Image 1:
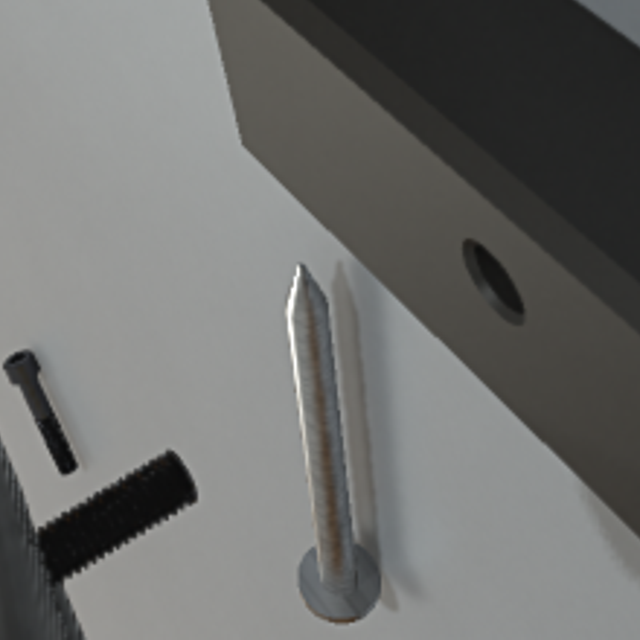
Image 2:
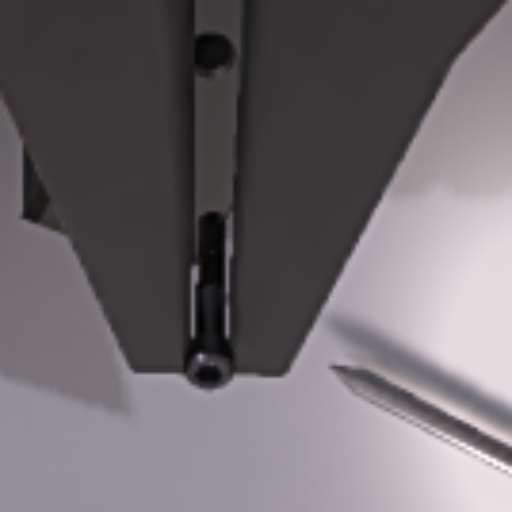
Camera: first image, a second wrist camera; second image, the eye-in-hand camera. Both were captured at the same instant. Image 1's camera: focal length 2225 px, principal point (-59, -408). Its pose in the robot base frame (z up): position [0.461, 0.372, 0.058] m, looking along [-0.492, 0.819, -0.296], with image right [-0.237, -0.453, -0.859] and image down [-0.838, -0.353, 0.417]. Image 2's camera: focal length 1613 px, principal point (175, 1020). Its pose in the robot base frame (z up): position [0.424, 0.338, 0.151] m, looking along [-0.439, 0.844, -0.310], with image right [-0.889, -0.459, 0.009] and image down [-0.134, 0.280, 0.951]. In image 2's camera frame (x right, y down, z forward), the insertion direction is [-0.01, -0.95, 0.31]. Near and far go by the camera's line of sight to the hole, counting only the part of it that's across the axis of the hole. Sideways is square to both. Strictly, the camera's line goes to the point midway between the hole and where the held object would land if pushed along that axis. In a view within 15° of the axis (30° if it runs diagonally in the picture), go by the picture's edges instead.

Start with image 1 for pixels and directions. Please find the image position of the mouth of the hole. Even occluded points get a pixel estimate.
(493, 282)
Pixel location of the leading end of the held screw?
(183, 474)
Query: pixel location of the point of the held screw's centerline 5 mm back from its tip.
(101, 524)
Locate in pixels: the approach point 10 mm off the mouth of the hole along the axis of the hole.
(343, 379)
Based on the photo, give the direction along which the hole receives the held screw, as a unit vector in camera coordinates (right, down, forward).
[0.86, -0.42, 0.30]
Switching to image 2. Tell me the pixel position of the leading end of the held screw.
(212, 223)
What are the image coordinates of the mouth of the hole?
(209, 55)
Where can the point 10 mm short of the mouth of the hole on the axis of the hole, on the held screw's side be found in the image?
(211, 135)
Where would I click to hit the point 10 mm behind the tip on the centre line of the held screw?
(210, 308)
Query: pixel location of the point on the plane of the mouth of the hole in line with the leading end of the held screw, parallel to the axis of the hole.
(209, 61)
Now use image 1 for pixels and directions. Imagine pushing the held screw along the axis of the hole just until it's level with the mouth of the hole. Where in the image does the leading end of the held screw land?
(486, 279)
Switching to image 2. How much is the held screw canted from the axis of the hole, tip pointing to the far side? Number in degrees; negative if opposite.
0.9
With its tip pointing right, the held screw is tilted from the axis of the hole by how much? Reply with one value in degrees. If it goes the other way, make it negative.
2.2
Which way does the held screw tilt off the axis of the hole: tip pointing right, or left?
Right
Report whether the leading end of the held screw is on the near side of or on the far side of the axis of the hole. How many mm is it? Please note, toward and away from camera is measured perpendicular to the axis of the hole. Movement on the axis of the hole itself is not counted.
0.7 mm to the far side
